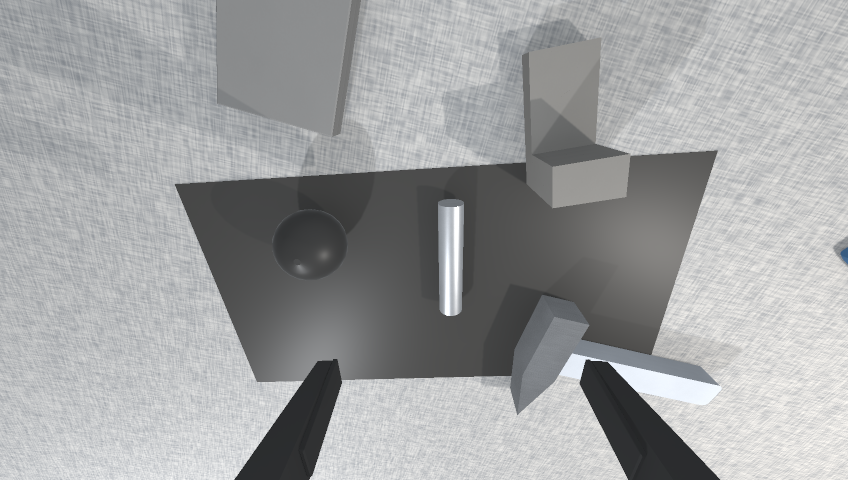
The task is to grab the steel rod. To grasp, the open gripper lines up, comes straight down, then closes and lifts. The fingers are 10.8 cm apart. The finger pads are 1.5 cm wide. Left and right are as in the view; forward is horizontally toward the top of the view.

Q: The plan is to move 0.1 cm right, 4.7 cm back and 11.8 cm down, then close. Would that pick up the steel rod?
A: Yes.
